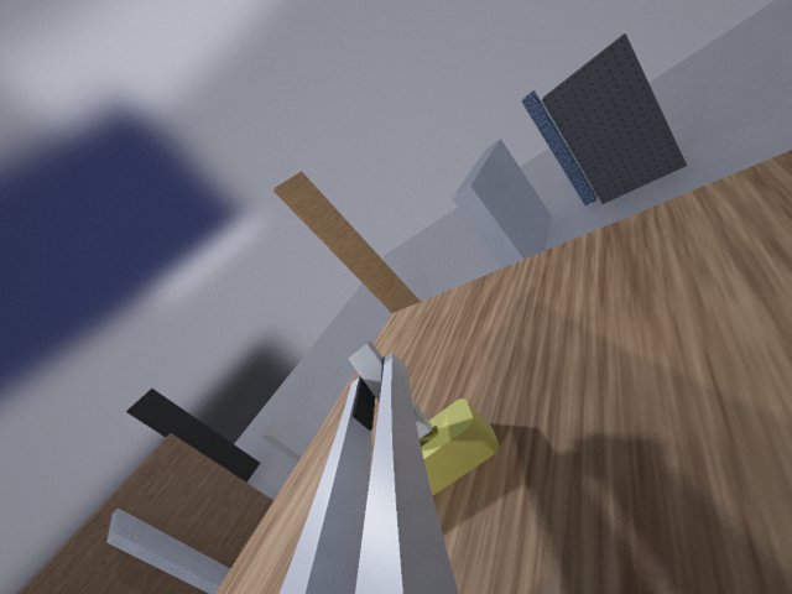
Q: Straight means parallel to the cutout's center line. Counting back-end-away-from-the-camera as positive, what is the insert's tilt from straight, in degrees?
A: 22.7 degrees

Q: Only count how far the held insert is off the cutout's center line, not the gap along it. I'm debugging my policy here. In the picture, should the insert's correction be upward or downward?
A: Upward

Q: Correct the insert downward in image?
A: No

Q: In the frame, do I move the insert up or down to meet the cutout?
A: up

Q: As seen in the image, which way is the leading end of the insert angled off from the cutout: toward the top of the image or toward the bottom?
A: bottom

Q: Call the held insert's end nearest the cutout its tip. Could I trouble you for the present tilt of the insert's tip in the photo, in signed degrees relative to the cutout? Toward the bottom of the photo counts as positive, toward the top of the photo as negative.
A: +12.5°

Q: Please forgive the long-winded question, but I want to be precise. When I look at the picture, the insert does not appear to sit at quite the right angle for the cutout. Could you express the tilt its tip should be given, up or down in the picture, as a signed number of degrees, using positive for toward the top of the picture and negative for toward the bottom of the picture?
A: +12.5°
